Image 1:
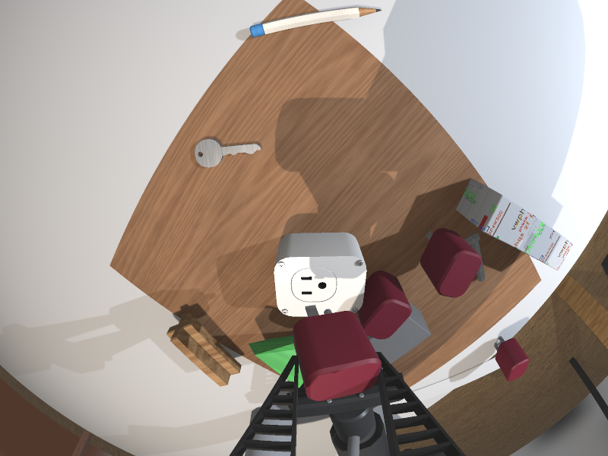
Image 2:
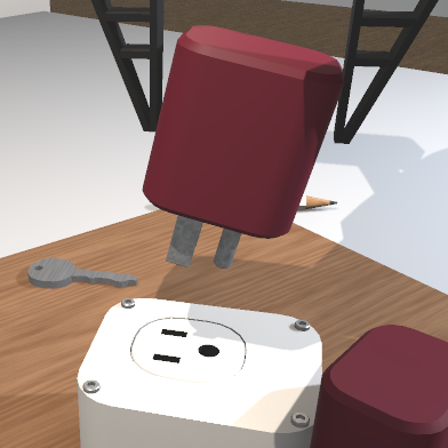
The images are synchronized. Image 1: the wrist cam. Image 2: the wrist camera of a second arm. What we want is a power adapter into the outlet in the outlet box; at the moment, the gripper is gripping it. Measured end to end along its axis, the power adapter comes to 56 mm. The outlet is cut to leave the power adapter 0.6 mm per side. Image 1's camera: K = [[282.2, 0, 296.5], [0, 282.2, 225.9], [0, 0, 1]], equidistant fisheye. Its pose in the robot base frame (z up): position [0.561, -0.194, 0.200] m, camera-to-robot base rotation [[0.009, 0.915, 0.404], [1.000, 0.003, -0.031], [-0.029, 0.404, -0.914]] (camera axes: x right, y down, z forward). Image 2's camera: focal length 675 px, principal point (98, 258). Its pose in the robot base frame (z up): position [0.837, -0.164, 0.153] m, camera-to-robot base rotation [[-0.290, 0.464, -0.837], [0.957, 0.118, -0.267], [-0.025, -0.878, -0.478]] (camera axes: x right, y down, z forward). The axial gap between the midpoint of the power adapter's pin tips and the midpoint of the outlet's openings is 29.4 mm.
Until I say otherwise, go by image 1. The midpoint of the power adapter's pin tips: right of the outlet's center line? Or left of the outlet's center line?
right

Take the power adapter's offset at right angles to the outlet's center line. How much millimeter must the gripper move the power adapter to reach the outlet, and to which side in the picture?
2.0 mm to the left

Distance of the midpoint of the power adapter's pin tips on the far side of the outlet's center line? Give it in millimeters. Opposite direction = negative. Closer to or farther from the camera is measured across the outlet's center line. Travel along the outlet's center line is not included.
-0.1

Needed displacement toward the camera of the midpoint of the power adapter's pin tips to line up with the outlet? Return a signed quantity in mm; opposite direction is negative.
-0.1

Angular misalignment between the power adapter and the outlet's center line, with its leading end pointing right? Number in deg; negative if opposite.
-12

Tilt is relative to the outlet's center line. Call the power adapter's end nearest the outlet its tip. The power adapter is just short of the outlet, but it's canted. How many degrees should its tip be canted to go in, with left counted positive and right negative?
-12°
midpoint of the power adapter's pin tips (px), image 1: (318, 312)
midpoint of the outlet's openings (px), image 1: (313, 285)
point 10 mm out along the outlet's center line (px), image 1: (314, 294)
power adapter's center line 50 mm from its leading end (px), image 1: (341, 374)
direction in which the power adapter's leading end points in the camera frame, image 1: [-0.18, -0.38, 0.91]
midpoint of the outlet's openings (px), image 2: (188, 347)
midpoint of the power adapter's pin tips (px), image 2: (200, 258)
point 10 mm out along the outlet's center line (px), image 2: (189, 318)
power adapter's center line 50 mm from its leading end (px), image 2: (255, 73)
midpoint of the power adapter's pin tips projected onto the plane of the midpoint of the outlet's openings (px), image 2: (195, 348)
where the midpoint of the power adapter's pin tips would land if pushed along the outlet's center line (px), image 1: (316, 285)
